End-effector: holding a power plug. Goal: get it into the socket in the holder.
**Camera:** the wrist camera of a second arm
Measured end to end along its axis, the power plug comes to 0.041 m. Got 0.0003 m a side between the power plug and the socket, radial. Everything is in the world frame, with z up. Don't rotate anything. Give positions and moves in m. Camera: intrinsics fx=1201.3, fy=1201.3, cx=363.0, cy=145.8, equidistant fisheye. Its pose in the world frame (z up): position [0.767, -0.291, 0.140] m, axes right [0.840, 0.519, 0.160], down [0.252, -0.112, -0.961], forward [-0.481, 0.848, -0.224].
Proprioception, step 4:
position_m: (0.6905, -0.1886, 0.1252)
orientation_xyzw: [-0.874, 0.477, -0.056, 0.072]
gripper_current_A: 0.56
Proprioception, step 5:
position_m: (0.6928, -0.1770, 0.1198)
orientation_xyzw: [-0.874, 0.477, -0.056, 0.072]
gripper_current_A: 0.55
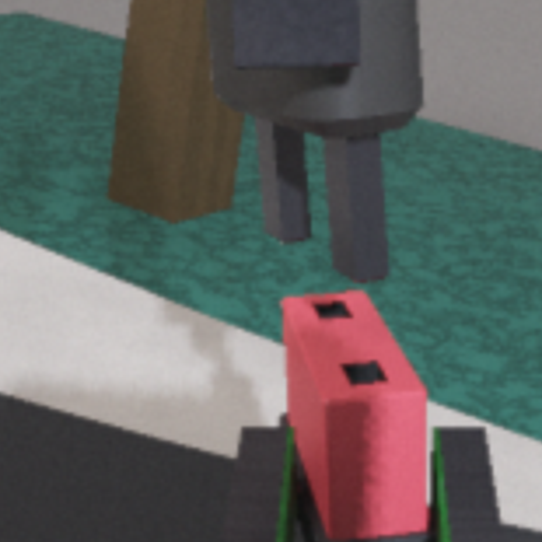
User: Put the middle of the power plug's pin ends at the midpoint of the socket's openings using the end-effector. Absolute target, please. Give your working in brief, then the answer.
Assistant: Now at (0.6928, -0.1770, 0.1198)
Move by (0.0032, 0.0036, -0.0107)
x: 0.6928 + 0.0032 = 0.6960
y: -0.1770 + 0.0036 = -0.1734
z: 0.1198 - 0.0107 = 0.1091
So: (0.6960, -0.1734, 0.1091)
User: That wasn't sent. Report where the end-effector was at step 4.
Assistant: (0.6905, -0.1886, 0.1252)
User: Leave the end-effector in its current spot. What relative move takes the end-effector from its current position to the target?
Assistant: (0.0000, 0.0000, 0.0000)
